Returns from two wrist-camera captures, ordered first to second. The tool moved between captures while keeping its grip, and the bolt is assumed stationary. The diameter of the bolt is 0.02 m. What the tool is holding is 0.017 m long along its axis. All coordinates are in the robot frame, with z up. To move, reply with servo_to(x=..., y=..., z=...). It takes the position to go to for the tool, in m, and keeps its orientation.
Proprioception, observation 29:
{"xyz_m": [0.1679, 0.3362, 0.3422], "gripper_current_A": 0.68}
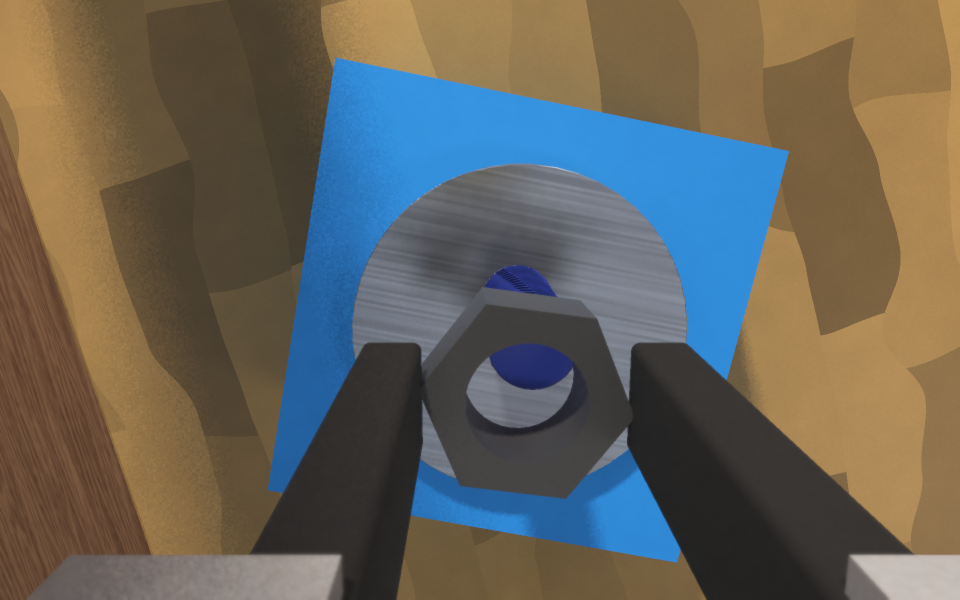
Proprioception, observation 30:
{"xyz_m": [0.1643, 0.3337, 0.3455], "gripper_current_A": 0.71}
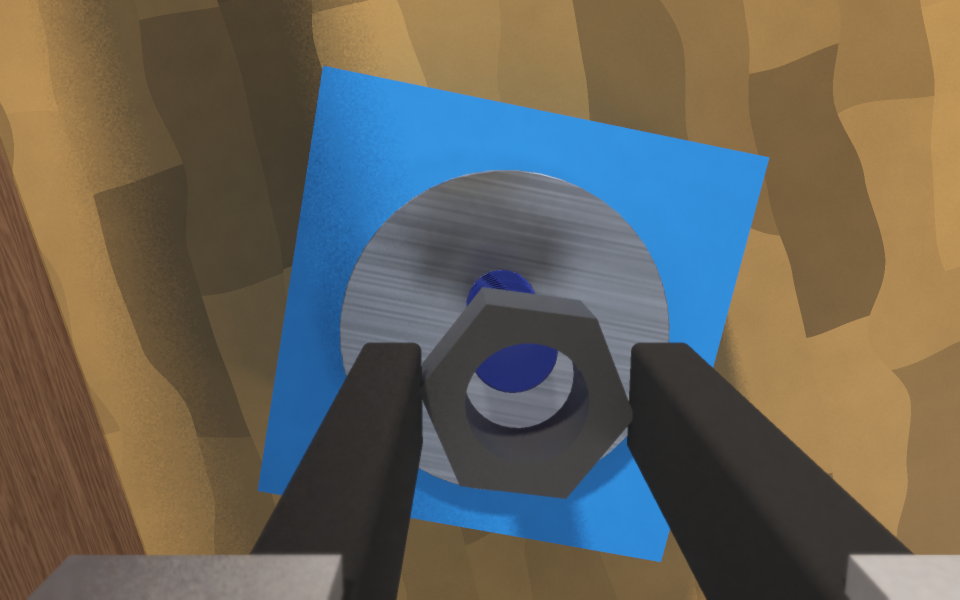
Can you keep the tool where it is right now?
servo_to(x=0.1643, y=0.3337, z=0.3455)

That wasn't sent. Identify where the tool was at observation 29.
[0.1679, 0.3362, 0.3422]
